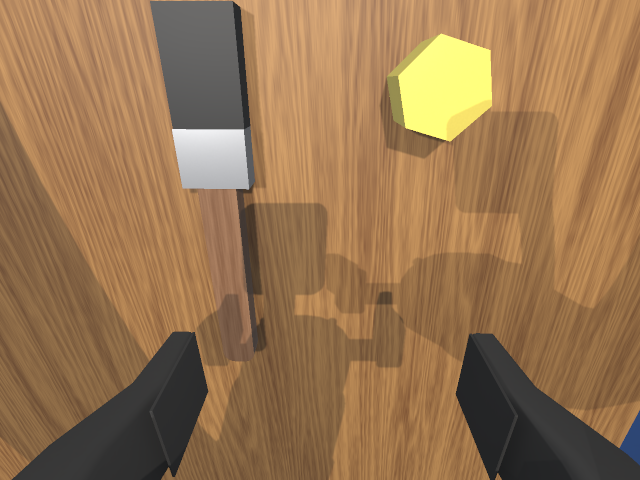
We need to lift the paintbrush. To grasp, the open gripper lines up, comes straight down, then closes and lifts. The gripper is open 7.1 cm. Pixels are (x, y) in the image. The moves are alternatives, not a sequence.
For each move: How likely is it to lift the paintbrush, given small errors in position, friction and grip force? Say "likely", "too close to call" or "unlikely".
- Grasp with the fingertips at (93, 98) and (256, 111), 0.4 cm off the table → likely
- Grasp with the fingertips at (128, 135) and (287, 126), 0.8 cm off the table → likely
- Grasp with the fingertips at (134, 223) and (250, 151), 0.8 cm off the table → unlikely
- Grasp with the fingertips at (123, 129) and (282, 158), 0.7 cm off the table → likely
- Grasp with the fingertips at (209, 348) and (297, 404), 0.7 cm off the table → unlikely
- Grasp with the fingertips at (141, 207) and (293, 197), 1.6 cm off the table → unlikely
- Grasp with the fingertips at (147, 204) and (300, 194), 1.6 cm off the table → unlikely
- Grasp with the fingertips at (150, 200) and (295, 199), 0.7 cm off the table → likely
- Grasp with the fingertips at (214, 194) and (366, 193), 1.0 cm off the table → unlikely
